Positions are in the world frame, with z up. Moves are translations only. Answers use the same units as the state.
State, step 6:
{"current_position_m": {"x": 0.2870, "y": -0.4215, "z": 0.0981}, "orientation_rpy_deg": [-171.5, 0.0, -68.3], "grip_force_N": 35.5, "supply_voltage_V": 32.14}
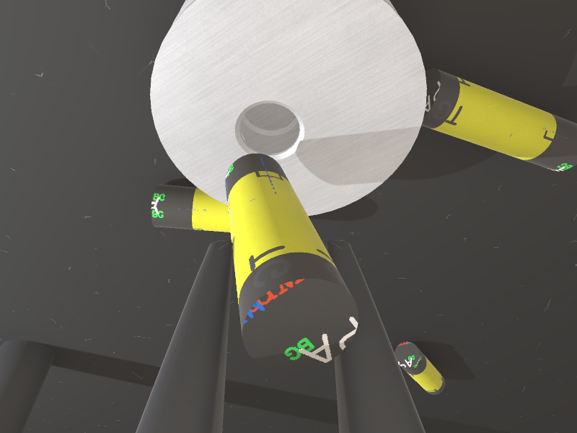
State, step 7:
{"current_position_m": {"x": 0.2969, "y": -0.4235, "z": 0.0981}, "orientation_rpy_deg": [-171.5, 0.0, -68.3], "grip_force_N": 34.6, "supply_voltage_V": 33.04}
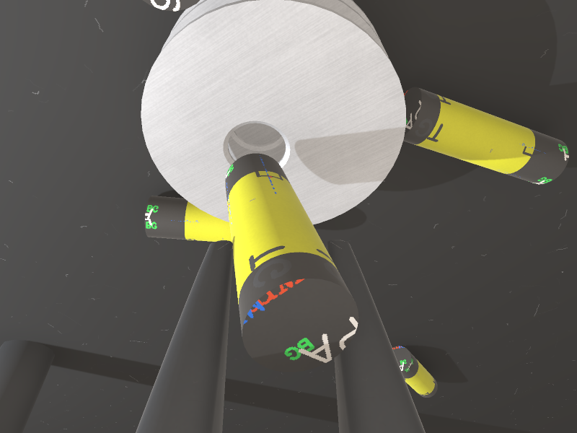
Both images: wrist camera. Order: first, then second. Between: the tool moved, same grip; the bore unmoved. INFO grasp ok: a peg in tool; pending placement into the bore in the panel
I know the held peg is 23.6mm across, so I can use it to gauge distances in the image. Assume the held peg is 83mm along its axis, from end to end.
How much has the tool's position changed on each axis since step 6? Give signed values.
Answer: {"x": 0.0099, "y": -0.0020, "z": 0.0000}
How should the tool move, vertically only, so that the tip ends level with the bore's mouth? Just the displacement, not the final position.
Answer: {"x": 0.0000, "y": 0.0000, "z": -0.0137}
